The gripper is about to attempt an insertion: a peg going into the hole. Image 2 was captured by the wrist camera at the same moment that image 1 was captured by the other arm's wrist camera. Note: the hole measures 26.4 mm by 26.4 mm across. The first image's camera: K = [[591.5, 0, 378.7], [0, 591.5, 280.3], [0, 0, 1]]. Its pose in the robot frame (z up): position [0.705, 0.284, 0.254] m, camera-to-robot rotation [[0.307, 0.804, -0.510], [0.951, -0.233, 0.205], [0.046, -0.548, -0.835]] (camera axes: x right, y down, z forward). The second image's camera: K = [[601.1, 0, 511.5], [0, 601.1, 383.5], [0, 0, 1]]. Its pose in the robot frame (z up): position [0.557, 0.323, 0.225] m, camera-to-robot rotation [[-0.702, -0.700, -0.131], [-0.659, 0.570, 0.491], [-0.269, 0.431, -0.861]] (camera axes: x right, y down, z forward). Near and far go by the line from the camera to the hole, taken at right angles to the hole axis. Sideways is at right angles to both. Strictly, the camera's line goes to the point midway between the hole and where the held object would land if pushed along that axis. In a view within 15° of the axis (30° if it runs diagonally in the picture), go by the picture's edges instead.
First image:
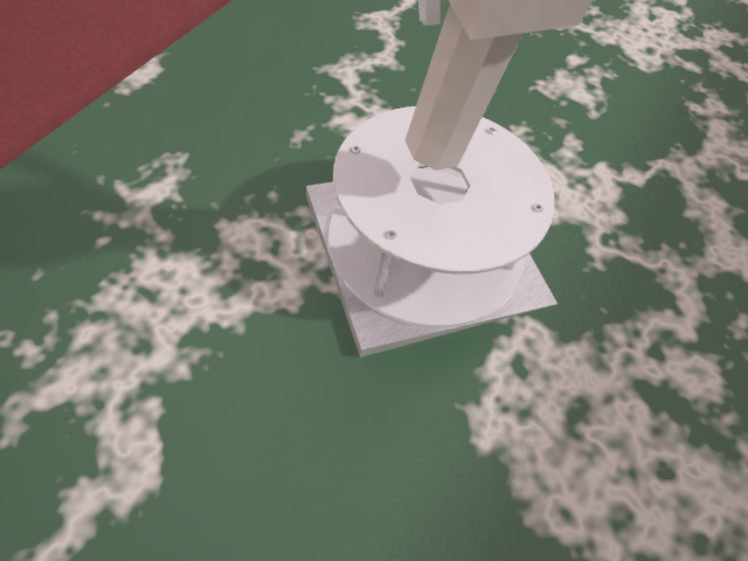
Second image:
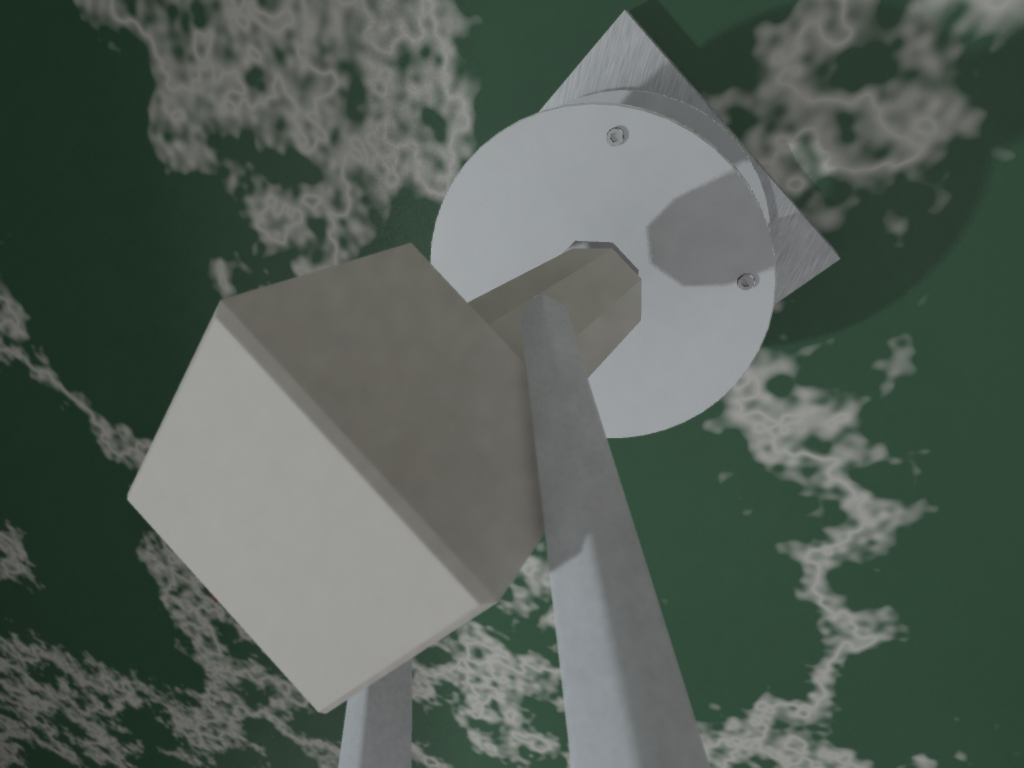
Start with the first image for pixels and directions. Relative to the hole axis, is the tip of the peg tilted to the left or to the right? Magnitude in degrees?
left, 5°

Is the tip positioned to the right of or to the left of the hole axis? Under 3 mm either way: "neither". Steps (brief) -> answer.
Tip at [435, 144], hole at [440, 181]
Gap along the axis ≈ 24.4 mm
Pushed straight in, it lands at [425, 184]
Its miss has a component of 13.4 px to the left
Scale that way ≈ 2.17 px/mm
Offset = 13.4 / 2.17 = 6.2 mm
Answer: left

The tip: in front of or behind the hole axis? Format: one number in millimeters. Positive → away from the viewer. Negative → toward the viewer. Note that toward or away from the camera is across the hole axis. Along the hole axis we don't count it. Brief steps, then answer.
The first image: tip at [435, 144], hole at [440, 181]
The second image: tip at [593, 297], hole at [592, 285]
Let g be the gap along the axis, d the offset away from the first image's camera, and s the offset to the right in the first image
s ≈ -6.2 mm
In the first image it looks 14.4 mm out along the axis: 0.72 g + 0.7 d + 0.01 s = 14.4
In the second image it looks 1.7 mm across the axis (right is positive): 0.67 d - 0.75 s = 1.7
Solving: g = 24.4 mm, d = -4.4 mm
Answer: -4.4

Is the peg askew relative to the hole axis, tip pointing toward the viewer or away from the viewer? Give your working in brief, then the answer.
Tip at [435, 144]
50 mm back along its center line: [473, 53]
If it were straight, that would be at [463, 39]
The difference has a component of 10.1 px toward the viewer
At about 1.63 px/mm, that's 10.1 / 1.63 = 6.2 mm
Its back end leans asin(6.2 / 50) = 7° that way, so its tip points away from the viewer
Answer: away

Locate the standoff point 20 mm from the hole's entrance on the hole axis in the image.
[449, 149]

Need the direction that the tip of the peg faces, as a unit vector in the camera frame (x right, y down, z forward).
[-0.18, 0.43, 0.88]

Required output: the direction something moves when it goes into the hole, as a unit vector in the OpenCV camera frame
[-0.12, 0.56, 0.82]

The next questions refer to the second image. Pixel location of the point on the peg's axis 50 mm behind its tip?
[508, 362]

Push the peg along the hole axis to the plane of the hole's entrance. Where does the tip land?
[610, 268]

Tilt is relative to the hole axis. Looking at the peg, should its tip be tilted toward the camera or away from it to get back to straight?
toward

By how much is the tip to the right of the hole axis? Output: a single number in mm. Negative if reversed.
1.8

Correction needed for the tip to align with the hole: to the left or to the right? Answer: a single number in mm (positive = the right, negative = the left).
-1.8
